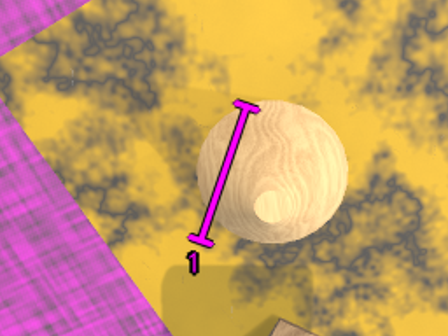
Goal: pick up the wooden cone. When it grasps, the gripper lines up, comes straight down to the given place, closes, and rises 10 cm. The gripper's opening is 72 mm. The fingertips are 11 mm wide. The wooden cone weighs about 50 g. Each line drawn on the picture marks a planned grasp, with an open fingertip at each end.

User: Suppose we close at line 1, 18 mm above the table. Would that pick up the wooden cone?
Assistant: No
